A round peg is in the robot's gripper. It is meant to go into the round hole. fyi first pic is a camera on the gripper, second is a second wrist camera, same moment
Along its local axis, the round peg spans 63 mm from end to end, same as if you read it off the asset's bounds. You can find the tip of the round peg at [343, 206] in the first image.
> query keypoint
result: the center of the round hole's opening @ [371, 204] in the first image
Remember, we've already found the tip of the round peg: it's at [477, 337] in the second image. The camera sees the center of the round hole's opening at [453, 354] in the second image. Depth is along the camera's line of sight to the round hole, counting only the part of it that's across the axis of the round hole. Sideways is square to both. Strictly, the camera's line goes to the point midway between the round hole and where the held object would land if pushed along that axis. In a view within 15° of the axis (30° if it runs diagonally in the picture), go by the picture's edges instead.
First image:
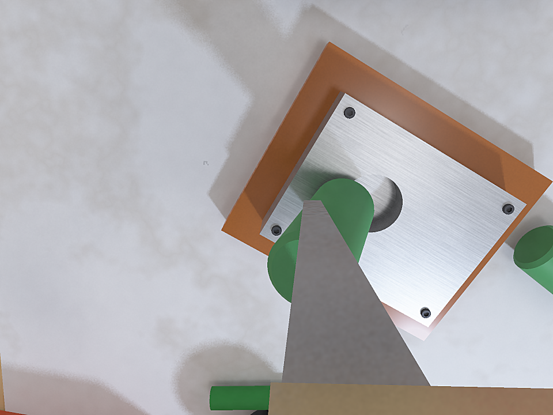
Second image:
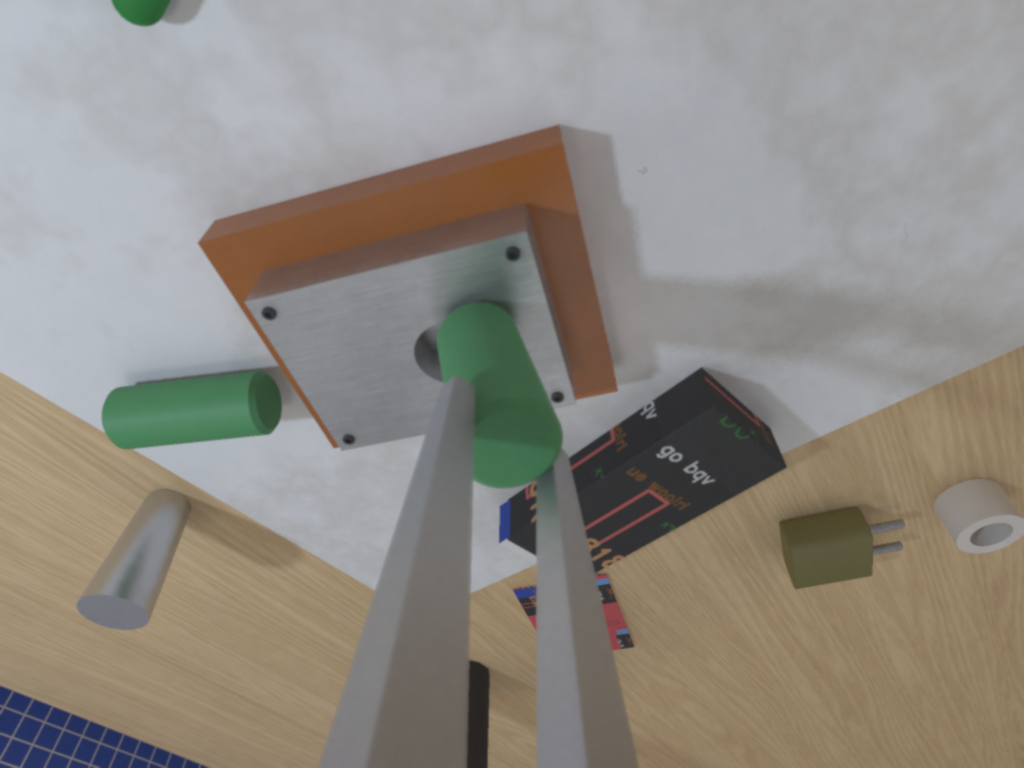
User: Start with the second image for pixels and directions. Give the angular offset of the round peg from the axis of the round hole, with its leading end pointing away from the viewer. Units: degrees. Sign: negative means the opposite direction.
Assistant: 13
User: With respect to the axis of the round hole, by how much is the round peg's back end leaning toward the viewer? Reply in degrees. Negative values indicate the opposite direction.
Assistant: 13
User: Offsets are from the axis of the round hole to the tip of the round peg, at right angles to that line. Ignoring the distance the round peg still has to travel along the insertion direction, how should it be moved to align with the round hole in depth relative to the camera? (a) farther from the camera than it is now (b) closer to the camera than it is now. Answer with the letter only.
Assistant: a
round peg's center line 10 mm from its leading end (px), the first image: [339, 214]
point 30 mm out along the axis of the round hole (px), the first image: [386, 228]
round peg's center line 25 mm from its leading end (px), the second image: [488, 374]
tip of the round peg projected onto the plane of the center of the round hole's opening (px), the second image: [477, 332]
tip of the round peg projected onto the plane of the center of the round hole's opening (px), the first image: [342, 204]
